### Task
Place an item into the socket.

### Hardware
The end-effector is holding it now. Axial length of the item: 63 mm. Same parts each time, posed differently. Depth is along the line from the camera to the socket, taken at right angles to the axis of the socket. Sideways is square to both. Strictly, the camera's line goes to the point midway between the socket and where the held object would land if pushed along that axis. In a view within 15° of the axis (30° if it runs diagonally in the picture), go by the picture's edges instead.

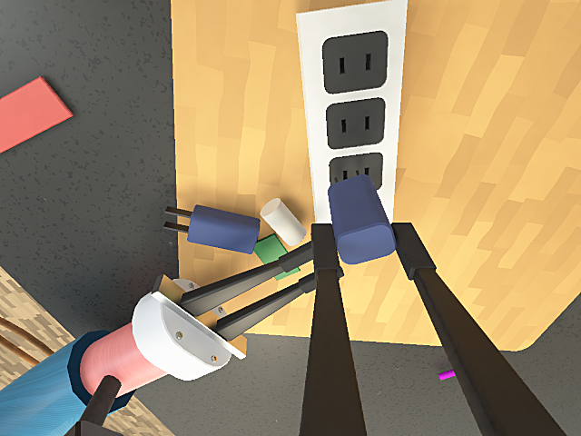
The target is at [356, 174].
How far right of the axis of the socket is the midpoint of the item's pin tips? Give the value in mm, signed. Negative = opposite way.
-5.3
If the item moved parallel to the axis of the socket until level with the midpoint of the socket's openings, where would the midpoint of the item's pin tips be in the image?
[346, 175]

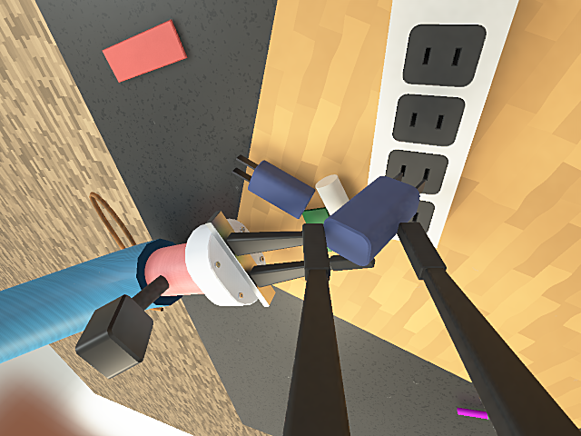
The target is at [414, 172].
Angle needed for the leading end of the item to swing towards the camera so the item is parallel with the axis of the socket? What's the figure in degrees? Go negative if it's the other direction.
-1
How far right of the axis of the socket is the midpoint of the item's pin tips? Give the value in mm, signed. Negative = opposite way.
-0.7
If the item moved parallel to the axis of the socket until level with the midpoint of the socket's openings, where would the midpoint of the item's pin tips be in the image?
[413, 170]

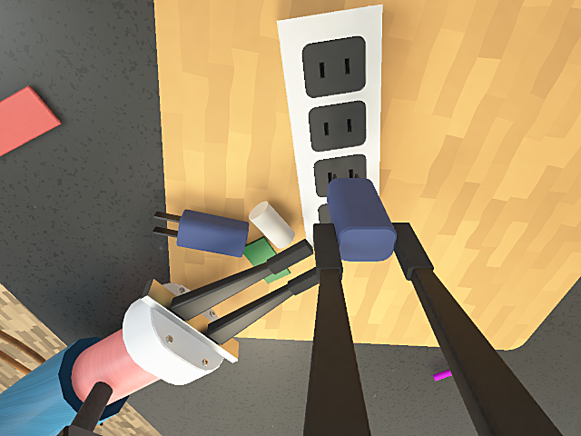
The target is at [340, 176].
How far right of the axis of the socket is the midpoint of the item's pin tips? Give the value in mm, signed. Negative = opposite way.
+1.7
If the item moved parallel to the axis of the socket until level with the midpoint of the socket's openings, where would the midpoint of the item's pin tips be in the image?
[342, 173]

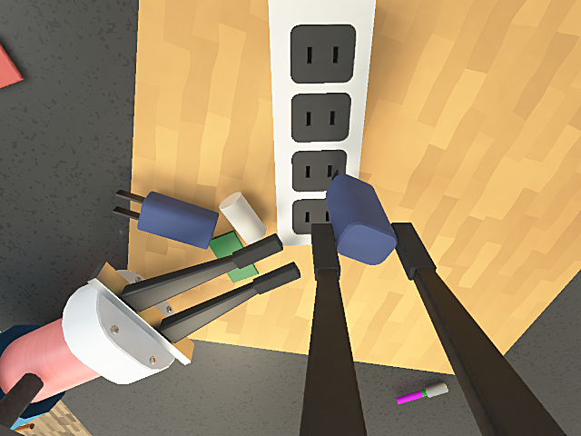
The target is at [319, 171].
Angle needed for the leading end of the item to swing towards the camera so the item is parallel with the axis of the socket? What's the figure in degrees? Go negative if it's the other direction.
-2
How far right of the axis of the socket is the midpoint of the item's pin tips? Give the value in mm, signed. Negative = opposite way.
+11.8
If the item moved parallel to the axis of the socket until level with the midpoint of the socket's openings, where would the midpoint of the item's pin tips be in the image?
[344, 177]

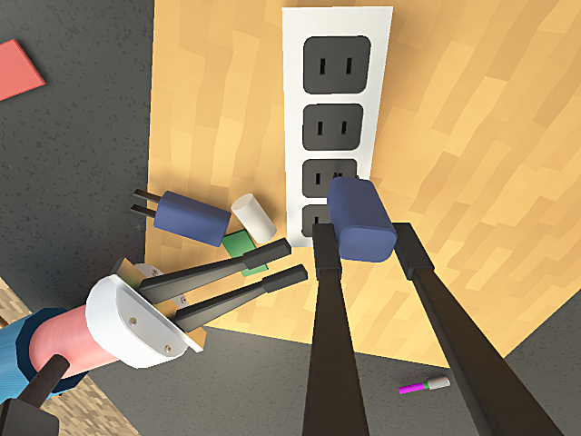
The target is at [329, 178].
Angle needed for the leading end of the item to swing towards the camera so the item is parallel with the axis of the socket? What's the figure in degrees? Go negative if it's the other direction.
0
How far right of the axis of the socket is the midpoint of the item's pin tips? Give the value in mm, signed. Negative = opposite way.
+8.9
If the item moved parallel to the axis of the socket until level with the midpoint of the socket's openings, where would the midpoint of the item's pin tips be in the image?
[344, 178]

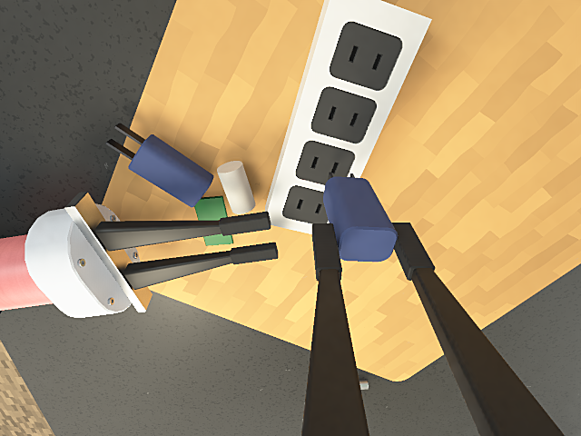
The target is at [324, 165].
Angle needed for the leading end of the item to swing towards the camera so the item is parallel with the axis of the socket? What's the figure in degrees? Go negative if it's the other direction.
-1
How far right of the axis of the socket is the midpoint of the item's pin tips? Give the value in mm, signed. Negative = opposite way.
+6.5
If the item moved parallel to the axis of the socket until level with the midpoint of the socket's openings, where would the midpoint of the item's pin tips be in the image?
[338, 171]

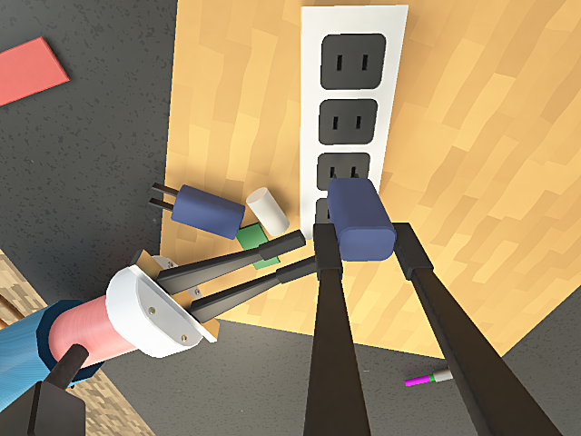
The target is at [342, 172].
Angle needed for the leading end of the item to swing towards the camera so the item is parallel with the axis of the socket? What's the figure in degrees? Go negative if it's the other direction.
0
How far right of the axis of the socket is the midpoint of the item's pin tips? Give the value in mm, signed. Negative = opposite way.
0.0
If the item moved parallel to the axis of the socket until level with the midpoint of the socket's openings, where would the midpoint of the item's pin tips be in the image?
[342, 172]
